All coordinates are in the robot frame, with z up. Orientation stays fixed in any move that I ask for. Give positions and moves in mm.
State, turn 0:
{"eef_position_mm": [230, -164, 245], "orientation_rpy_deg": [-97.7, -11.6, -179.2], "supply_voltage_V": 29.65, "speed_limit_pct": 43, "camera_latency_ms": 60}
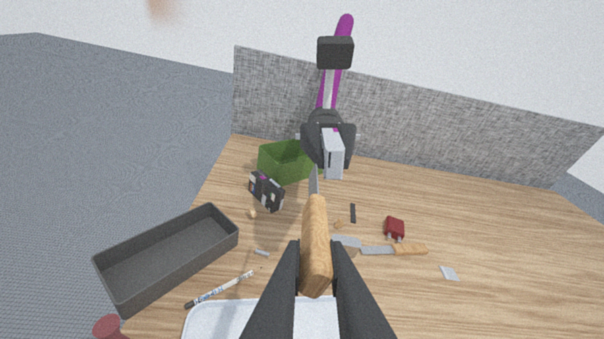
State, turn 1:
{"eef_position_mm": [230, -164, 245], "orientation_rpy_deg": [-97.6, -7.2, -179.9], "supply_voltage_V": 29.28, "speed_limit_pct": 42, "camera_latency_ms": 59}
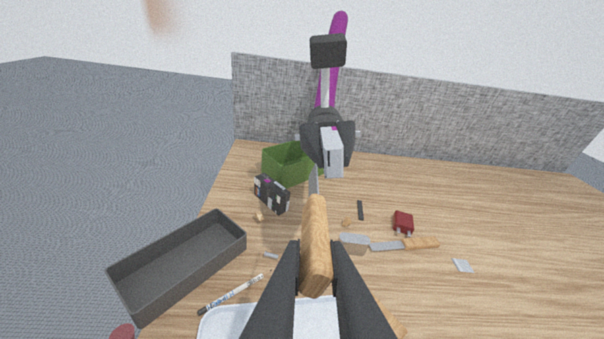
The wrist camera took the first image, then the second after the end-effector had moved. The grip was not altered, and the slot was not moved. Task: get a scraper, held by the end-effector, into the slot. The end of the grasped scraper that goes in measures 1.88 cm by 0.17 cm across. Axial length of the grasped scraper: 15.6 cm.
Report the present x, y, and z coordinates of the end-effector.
[230, -164, 245]

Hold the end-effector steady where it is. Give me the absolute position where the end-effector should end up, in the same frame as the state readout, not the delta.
[230, -164, 245]
